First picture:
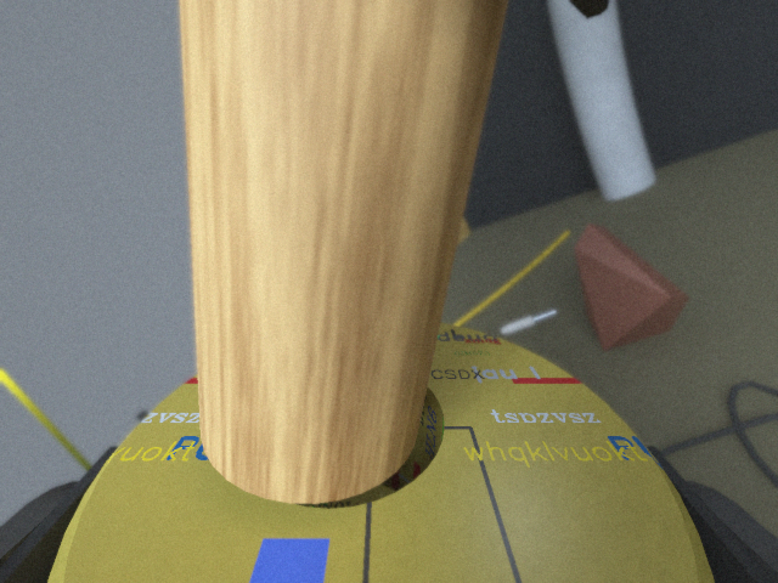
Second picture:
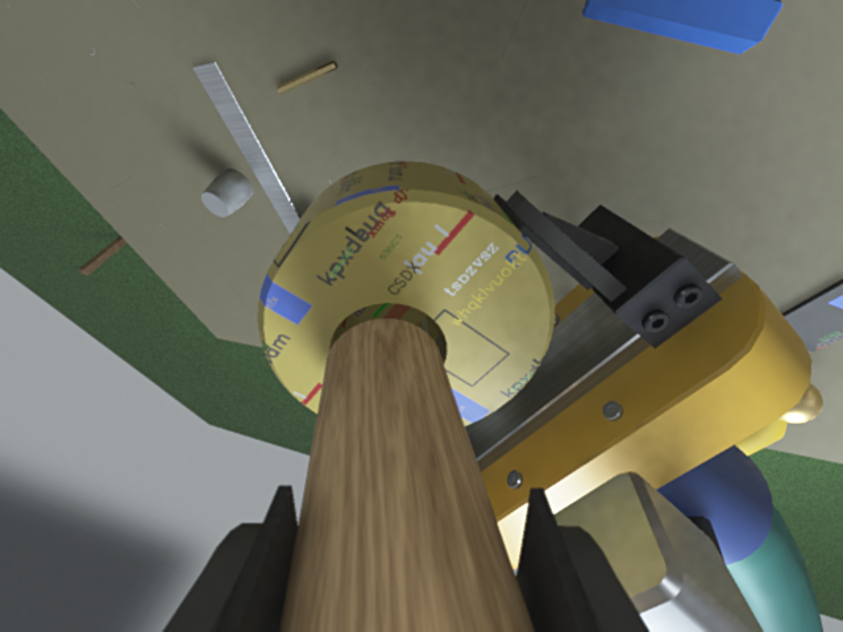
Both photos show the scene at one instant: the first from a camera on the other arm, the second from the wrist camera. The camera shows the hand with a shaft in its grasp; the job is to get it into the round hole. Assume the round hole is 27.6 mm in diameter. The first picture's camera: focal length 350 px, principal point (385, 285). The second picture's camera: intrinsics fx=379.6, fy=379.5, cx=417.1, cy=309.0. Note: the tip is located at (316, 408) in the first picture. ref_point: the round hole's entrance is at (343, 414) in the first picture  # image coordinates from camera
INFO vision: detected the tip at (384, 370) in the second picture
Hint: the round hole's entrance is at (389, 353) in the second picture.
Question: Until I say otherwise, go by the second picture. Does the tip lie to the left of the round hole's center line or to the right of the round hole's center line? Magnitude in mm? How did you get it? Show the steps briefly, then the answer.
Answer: Tip at (384, 370), round hole at (389, 353)
Gap along the axis ≈ 2.0 mm
Pushed straight in, it lands at (384, 365)
Its miss has a component of 4.0 px to the left
Scale that way ≈ 4.22 px/mm
Offset = 4.0 / 4.22 = 0.9 mm
So: left, 0.9 mm
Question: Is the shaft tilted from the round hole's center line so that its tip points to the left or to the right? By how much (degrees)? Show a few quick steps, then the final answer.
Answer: Tip at (384, 370)
30 mm back along its center line: (393, 472)
If it were straight, that would be at (381, 488)
The difference has a component of 11.5 px to the right
At about 6.03 px/mm, that's 11.5 / 6.03 = 1.9 mm
Its rear end leans asin(1.9 / 30) = 4° that way, so its tip points to the left
So: left, 4°
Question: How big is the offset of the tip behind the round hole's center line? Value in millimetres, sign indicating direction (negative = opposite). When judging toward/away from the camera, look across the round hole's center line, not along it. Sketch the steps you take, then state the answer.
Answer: The second picture: tip at (384, 370), round hole at (389, 353)
The first picture: tip at (316, 408), round hole at (343, 414)
Let g be the gap along the axis, d the offset away from the second picture's camera, and s the offset to the right in the second picture
s ≈ -0.9 mm
In the second picture it looks 4.0 mm out along the axis: 0.62 g + 0.79 d + 0.01 s = 4.0
In the first picture it looks 1.0 mm out along the axis: 0.76 g - 0.3 d - 0.58 s = 1.0
Solving: g = 2.0 mm, d = 3.5 mm
So: 3.5
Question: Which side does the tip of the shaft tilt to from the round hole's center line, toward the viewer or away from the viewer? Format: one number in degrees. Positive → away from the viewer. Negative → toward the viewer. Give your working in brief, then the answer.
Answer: Tip at (384, 370)
30 mm back along its center line: (393, 472)
If it were straight, that would be at (381, 488)
The difference has a component of 13.6 px toward the viewer
At about 3.72 px/mm, that's 13.6 / 3.72 = 3.7 mm
Its rear end leans asin(3.7 / 30) = 7° that way, so its tip points away from the viewer
So: 7
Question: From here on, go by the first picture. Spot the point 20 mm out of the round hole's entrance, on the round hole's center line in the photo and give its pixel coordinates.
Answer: (336, 278)
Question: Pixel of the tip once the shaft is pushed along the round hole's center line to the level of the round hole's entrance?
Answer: (317, 421)
